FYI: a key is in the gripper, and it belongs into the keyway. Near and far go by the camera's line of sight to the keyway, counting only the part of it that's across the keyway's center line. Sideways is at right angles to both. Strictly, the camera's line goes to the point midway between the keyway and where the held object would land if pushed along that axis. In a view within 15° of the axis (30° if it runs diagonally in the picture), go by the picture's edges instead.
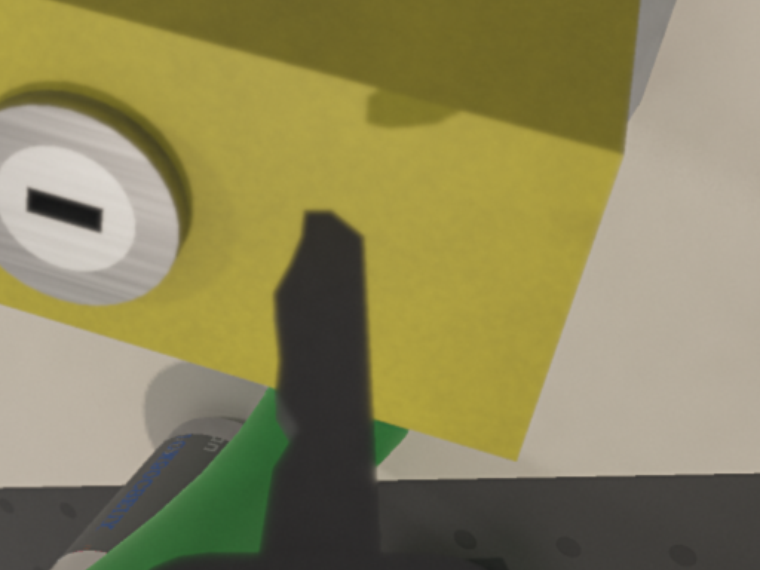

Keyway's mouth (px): (64, 209)
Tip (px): (317, 222)
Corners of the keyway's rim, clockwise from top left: (26, 185), (103, 208), (102, 233), (26, 211)
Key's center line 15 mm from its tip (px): (317, 373)
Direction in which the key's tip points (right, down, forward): [0.00, -0.54, 0.84]
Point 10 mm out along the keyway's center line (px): (8, 285)
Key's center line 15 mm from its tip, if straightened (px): (254, 366)
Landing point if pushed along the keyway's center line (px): (341, 168)
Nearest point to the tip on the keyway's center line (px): (26, 261)

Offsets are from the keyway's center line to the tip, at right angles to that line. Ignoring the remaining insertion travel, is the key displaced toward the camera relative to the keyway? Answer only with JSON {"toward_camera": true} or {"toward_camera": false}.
{"toward_camera": true}

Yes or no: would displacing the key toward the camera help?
No

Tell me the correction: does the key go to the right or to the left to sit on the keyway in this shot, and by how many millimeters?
To the left, 16.7 millimeters

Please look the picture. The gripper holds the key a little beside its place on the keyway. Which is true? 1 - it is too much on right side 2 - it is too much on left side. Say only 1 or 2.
1

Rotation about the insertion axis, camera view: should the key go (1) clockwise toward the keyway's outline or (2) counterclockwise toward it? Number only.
1

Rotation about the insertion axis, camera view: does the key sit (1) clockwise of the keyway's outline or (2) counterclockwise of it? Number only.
2

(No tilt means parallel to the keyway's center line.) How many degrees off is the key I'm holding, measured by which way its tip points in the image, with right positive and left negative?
-13°

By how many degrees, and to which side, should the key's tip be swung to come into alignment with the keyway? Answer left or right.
13 degrees, right
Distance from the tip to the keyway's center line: 24.3 mm
